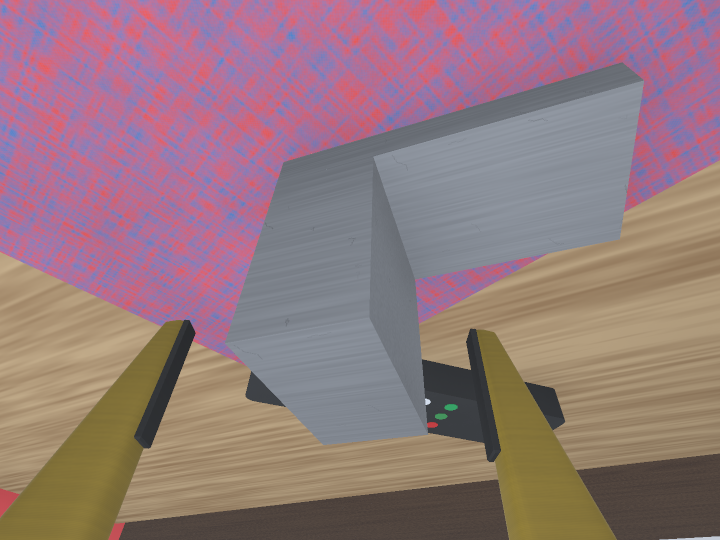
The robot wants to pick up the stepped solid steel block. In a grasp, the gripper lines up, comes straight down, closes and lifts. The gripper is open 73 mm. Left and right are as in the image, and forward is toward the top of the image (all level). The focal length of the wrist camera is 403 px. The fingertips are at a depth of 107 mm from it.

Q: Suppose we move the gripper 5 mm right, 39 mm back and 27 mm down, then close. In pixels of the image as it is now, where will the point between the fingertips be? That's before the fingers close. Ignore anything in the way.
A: (353, 333)

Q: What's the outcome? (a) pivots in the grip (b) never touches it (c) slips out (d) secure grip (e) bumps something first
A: c
